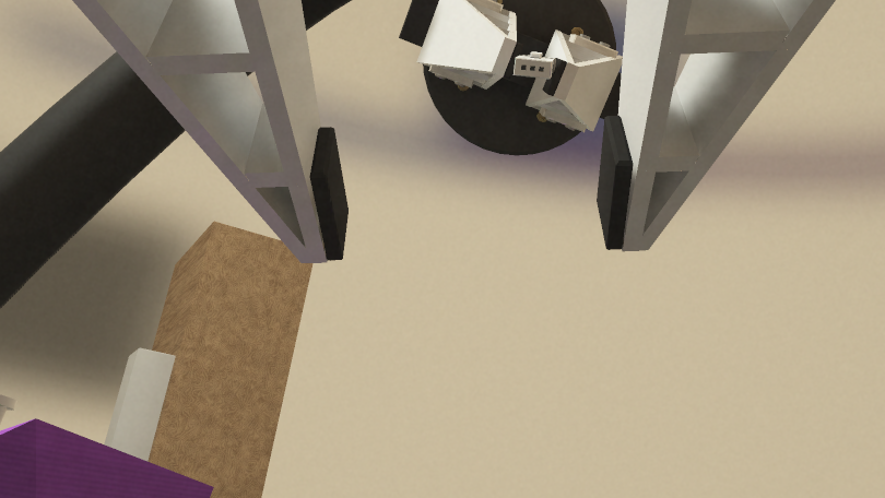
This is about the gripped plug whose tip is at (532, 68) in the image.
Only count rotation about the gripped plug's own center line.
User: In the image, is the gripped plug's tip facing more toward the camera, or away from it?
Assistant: Toward

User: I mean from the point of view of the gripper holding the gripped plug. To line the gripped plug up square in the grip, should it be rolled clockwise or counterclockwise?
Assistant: Counterclockwise

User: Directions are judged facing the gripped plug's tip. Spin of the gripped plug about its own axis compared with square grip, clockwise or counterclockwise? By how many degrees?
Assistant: 15° counterclockwise
